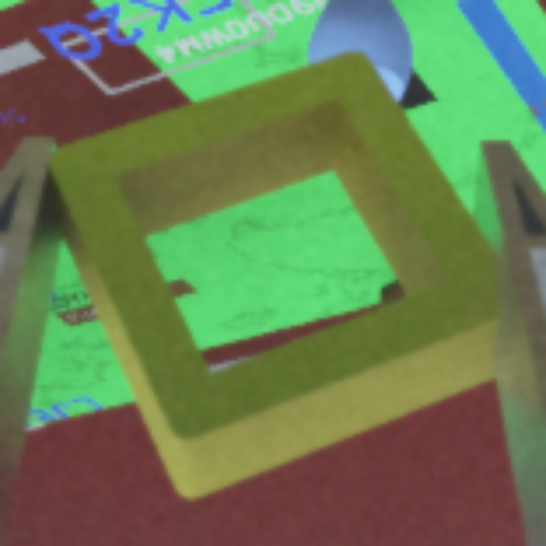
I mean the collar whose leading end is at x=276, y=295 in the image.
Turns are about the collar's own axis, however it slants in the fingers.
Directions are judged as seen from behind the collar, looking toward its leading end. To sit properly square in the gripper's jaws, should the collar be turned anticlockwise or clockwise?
clockwise
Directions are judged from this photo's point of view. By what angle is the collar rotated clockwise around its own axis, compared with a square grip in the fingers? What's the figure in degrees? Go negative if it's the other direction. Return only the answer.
-24
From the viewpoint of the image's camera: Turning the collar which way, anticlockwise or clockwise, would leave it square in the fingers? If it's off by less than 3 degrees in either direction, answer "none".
clockwise
